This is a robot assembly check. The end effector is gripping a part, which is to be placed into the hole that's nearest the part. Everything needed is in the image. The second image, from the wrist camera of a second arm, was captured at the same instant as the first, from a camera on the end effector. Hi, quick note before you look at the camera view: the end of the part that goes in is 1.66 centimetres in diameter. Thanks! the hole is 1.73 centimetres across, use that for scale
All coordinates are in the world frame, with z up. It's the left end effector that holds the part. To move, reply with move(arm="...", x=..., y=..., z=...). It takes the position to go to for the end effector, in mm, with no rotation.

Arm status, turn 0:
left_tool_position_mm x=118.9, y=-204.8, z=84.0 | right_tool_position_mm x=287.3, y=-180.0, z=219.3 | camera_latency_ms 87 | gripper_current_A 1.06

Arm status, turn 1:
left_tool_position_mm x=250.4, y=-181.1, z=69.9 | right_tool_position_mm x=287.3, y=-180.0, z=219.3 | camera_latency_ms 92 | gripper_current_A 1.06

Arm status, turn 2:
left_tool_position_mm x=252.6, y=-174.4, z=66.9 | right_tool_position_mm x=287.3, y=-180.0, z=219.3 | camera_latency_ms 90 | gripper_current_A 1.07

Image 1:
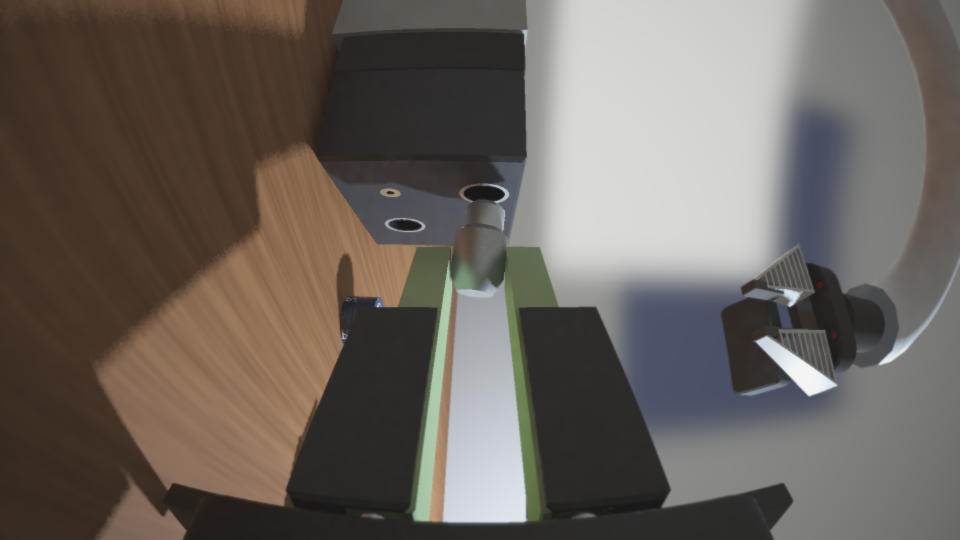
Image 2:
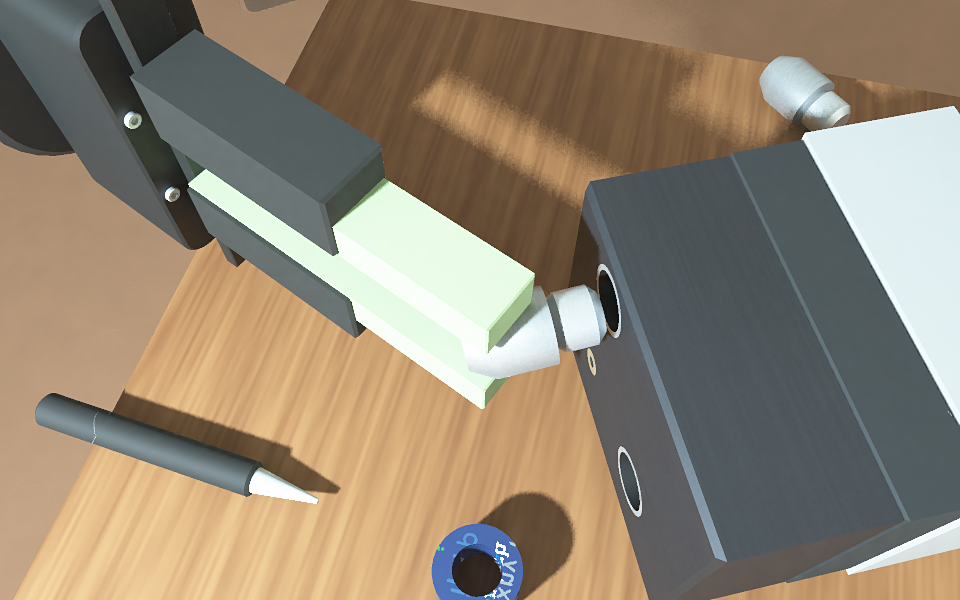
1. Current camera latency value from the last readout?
90 ms

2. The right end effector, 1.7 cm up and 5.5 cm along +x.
move(arm="right", x=342.3, y=-180.0, z=236.3)

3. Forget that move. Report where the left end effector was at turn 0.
x=118.9, y=-204.8, z=84.0
